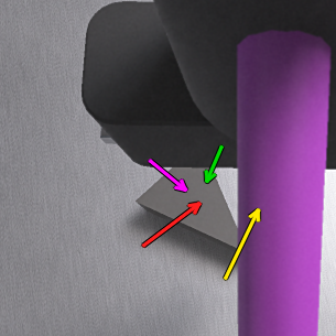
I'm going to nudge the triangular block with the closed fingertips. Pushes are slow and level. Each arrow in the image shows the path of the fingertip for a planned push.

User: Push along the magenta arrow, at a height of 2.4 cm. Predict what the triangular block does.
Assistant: It slides along with almost no turn.

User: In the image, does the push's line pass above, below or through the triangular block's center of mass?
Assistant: Through it

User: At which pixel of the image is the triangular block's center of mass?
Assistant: [197, 203]

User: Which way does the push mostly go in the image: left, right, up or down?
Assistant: right
